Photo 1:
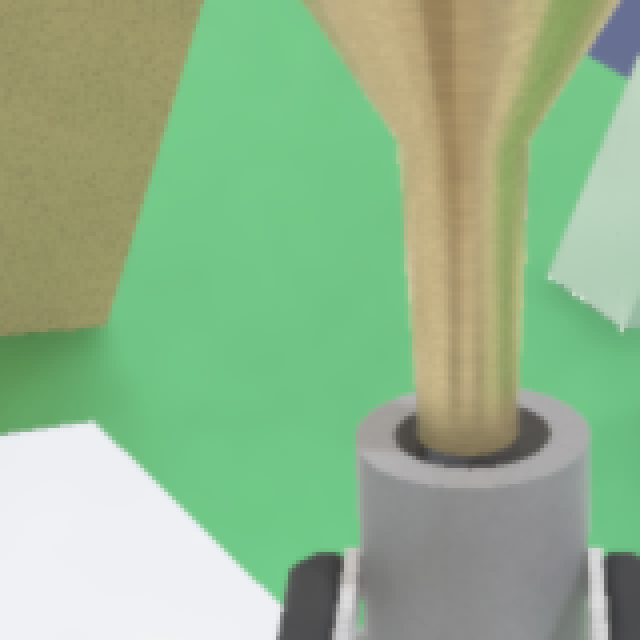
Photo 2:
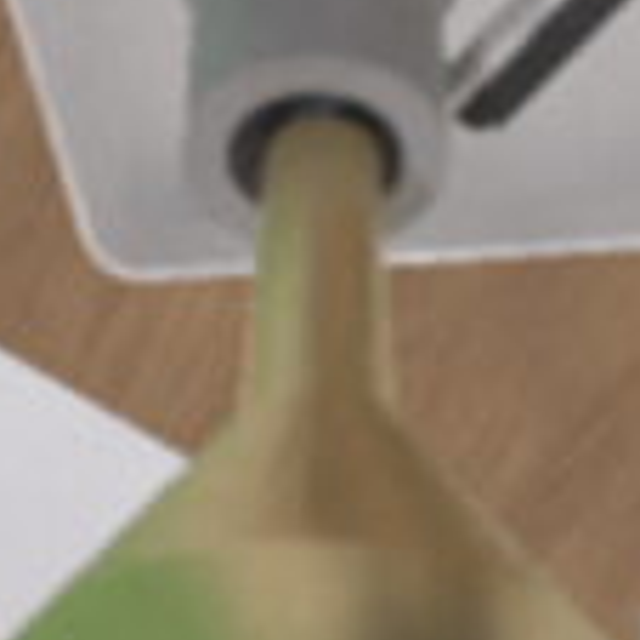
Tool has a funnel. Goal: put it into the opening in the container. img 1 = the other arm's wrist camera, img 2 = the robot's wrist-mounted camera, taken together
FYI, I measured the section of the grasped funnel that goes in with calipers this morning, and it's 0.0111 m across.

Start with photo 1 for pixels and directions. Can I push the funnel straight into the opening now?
Yes. It's lined up and straight, so slide it straight in.
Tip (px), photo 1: [467, 433]
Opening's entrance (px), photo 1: [472, 432]
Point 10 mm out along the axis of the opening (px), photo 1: [470, 329]
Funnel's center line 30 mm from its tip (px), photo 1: [463, 104]
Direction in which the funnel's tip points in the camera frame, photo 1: [0.01, 0.93, 0.37]
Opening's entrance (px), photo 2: [315, 159]
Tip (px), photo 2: [322, 160]
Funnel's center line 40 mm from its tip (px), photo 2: [313, 583]
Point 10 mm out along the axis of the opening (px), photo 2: [313, 252]
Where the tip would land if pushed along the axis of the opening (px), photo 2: [322, 159]
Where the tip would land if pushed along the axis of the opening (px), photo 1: [467, 434]
